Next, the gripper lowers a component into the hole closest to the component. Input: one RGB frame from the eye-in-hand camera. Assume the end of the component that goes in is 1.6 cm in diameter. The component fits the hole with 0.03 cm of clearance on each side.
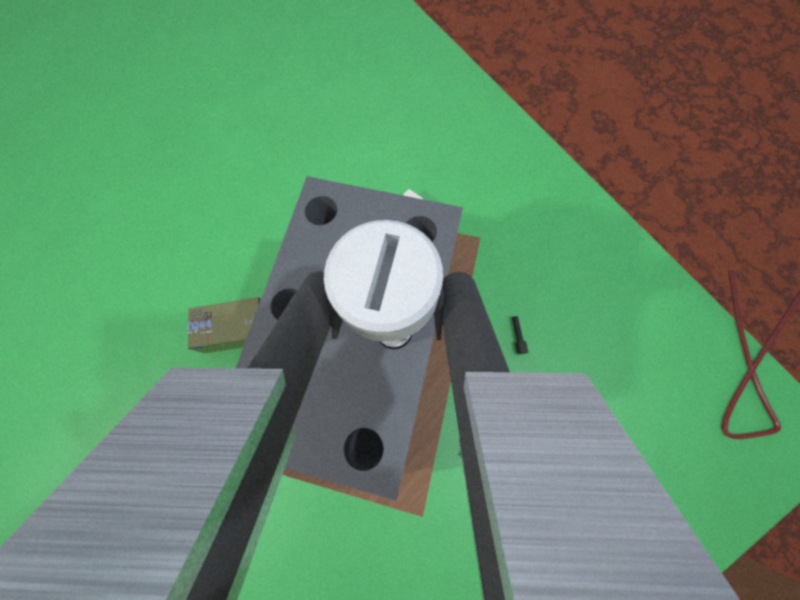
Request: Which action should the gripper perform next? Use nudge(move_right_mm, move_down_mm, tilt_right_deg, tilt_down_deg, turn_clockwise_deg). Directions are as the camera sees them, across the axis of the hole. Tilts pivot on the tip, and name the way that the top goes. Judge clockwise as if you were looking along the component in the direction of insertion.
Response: nudge(0.0, 0.0, 0, 0, 0)
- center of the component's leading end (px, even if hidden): [393, 329]
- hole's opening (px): [394, 330]
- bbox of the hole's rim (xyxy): [375, 313, 412, 349]
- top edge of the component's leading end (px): [393, 313]
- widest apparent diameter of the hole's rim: 37 px
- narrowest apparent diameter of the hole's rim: 36 px
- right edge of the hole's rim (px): [412, 330]
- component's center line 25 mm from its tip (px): [391, 315]
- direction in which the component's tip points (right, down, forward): [0.04, 0.29, 0.96]
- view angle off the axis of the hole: 12 degrees
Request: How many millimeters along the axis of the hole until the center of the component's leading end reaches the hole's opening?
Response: Can't tell exactly from nearly end-on: about 0 to 9 mm. A look from the side would help.
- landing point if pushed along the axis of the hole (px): [394, 331]
